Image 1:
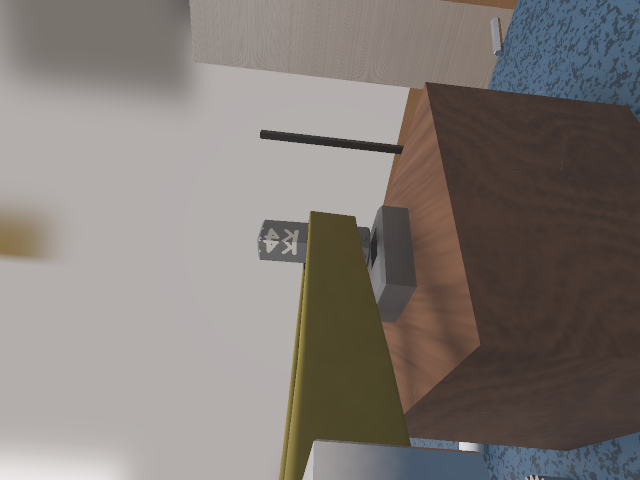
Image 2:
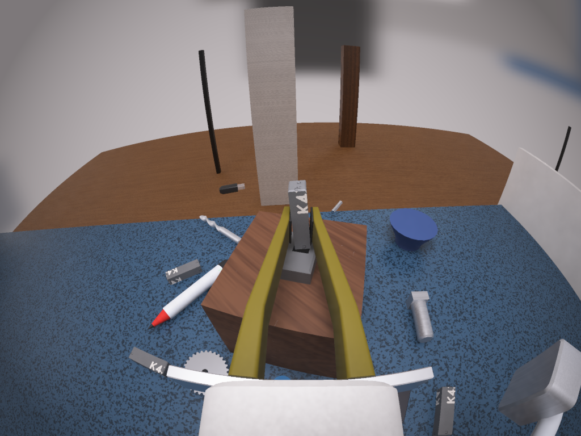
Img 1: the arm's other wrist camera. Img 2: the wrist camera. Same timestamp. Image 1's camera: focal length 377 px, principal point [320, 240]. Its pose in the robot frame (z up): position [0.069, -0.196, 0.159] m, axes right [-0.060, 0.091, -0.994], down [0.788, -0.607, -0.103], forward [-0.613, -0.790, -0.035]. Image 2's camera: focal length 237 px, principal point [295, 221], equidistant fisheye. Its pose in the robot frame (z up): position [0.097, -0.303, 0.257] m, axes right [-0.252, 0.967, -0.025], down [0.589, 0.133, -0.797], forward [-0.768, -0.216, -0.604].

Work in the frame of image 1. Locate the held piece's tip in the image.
[369, 247]
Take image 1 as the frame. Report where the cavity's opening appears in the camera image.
[373, 248]
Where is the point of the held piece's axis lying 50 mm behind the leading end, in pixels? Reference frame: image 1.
[263, 239]
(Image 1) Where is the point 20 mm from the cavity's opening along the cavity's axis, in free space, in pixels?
[331, 243]
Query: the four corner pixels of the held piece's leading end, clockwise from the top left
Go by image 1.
[370, 230], [370, 248], [368, 265], [367, 246]
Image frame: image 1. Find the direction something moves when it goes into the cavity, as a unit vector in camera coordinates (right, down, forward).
[0.99, 0.10, 0.04]
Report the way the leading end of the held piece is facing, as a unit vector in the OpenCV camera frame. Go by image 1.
[1.00, 0.08, -0.04]
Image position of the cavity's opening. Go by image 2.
[302, 245]
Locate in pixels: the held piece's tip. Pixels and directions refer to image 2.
[302, 243]
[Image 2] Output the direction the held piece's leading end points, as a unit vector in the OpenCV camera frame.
[0.09, 0.82, 0.57]
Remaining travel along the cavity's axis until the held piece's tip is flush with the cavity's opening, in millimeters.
2.2 mm
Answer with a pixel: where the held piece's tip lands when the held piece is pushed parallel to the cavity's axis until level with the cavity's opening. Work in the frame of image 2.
[302, 245]
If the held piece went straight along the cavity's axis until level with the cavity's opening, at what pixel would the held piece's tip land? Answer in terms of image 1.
[373, 248]
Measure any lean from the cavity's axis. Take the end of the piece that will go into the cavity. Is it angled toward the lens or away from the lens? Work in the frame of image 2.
Toward the lens
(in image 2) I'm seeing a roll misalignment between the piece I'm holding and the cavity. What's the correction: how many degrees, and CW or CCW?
14° CW
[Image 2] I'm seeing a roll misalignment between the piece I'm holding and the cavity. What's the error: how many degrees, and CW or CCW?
14° CCW
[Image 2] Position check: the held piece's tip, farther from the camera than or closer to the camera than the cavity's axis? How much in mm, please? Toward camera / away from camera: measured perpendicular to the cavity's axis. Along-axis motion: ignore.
closer, 0.1 mm
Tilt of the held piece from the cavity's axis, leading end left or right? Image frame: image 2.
right
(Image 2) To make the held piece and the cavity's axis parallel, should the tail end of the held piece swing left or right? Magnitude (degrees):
right, 4°
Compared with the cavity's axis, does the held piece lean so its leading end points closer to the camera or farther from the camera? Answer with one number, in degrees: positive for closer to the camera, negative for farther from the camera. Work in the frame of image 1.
4
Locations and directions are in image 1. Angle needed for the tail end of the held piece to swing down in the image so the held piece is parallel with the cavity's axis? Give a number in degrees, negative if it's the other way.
-2
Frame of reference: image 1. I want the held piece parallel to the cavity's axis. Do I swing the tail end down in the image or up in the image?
up
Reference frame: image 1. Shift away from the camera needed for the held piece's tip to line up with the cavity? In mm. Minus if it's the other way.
0.2
